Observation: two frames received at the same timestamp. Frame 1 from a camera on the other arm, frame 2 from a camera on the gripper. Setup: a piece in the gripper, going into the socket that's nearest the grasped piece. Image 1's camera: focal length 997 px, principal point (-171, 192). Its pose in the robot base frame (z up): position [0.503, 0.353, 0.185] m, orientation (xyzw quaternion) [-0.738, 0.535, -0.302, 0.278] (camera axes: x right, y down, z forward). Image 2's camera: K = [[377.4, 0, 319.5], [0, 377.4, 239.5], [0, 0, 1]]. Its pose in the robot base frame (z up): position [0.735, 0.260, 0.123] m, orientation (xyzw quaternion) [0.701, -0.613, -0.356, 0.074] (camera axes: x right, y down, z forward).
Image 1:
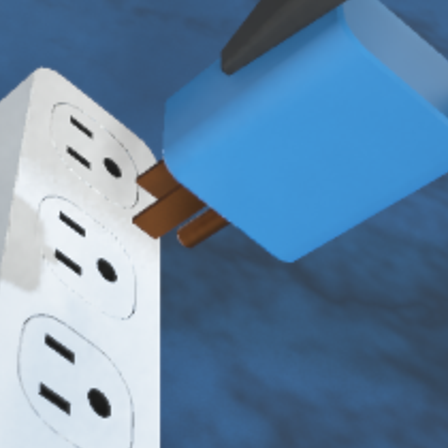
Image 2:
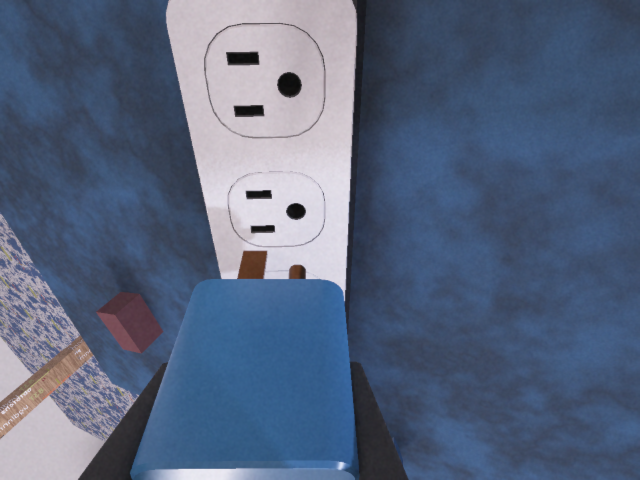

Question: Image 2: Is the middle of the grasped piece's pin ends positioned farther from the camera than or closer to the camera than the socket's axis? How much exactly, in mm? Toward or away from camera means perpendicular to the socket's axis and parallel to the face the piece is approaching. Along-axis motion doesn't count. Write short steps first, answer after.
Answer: Image 2: tip at (276, 269), socket at (277, 212)
Image 1: tip at (162, 223), socket at (87, 255)
Let g be the gap along the axis, d the offset away from image 2's camera, and s the offset to the right in image 2
s ≈ 1.2 mm
In image 2 it looks 15.8 mm out along the axis: 0.53 g + 0.85 d - 0.01 s = 15.8
In image 1 it looks 16.1 mm out along the axis: 0.86 g - 0.47 d + 0.19 s = 16.1
Solving: g = 21.3 mm, d = 5.3 mm
Final answer: 5.3 mm farther
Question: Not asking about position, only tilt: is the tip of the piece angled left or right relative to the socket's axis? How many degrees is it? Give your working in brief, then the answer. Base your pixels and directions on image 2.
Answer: Tip at (276, 269)
50 mm back along its center line: (254, 465)
If it were straight, that would be at (260, 461)
The difference has a component of 6.2 px left
At about 5.88 px/mm, that's 6.2 / 5.88 = 1.1 mm
Its rear end leans asin(1.1 / 50) = 1° that way, so its tip points right
Final answer: 1° right
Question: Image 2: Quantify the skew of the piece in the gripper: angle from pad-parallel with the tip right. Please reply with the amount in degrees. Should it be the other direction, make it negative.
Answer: 0
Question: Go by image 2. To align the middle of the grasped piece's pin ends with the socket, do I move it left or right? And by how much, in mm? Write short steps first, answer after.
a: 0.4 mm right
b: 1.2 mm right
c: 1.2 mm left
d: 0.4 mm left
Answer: Tip at (276, 269), socket at (277, 212)
Gap along the axis ≈ 21.2 mm
Pushed straight in, it lands at (279, 226)
Its miss has a component of 3.8 px right
Scale that way ≈ 3.16 px/mm
Offset = 3.8 / 3.16 = 1.2 mm
Final answer: c
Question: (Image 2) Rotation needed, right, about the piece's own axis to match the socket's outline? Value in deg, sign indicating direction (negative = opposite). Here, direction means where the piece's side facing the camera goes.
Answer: -1
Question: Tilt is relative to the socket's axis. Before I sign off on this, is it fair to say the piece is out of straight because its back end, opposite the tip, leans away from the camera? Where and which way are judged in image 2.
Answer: Yes
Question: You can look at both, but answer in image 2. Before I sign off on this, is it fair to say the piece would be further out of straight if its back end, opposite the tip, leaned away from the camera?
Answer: Yes
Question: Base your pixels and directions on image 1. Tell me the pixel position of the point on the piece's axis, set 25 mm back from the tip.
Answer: (262, 155)
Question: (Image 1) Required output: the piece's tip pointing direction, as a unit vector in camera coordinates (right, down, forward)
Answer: [-0.53, 0.53, 0.66]
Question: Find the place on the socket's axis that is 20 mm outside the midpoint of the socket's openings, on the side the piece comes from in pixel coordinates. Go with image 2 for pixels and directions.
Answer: (273, 251)
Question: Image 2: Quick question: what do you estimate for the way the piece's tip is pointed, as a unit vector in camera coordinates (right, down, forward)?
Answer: [-0.01, -0.61, 0.79]
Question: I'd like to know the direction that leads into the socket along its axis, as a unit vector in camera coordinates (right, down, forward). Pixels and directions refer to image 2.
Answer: [-0.04, -0.59, 0.81]
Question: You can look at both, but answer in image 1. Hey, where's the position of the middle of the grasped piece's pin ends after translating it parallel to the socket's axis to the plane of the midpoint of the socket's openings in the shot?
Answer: (87, 273)
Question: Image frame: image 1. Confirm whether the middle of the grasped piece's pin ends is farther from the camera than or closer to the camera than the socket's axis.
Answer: closer
